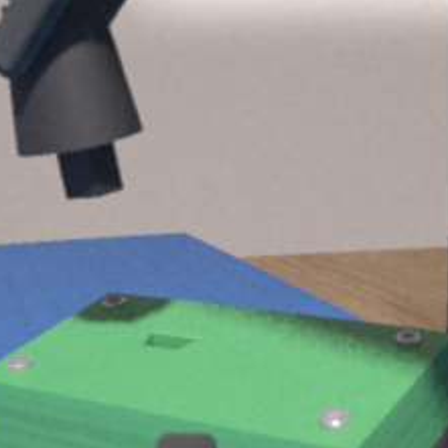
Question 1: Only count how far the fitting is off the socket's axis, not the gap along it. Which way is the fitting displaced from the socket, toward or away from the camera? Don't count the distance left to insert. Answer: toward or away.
toward
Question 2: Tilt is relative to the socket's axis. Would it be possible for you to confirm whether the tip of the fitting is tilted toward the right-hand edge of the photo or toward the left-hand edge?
It is tilted toward the right-hand edge.
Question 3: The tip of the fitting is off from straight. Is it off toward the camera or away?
toward
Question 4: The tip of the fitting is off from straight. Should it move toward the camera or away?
away
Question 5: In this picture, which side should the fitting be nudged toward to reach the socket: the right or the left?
It should be nudged toward the right.
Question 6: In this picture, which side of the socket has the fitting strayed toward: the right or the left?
It has strayed toward the left.
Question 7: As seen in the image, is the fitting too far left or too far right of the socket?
Too far left
